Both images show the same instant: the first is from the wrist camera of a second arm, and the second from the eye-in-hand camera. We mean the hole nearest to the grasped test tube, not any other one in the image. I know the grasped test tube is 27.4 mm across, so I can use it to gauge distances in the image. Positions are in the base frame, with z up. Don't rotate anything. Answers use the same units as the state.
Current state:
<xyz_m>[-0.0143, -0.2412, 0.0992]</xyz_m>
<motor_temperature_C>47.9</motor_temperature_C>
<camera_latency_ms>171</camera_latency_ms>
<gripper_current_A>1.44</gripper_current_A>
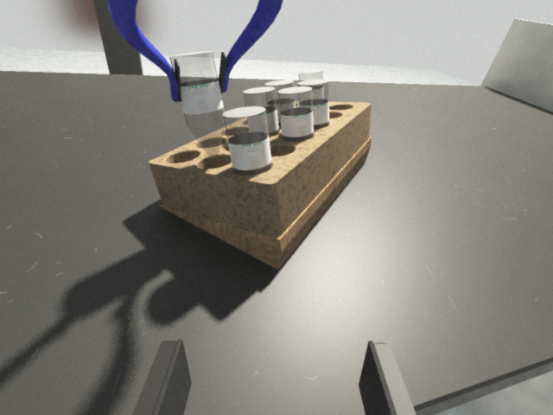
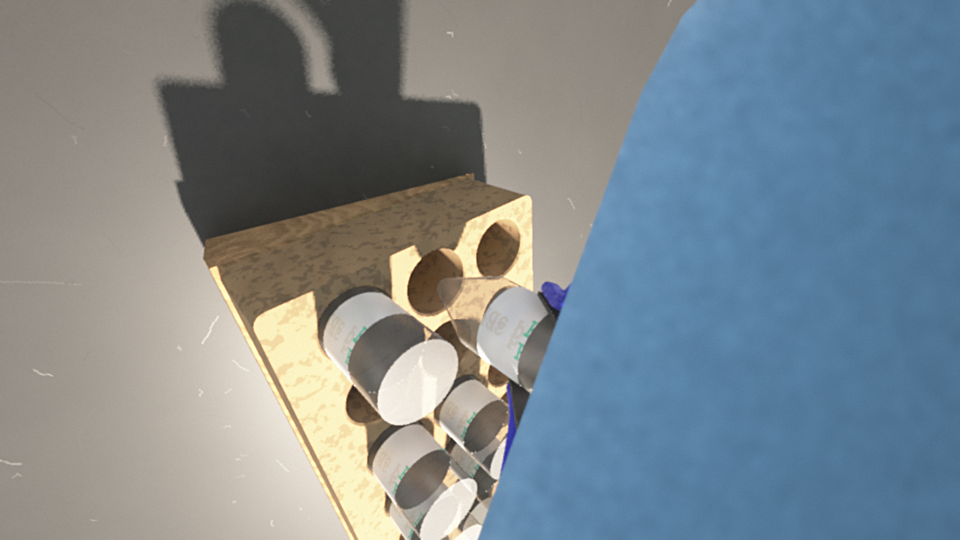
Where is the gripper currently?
[-0.0143, -0.2412, 0.0992]
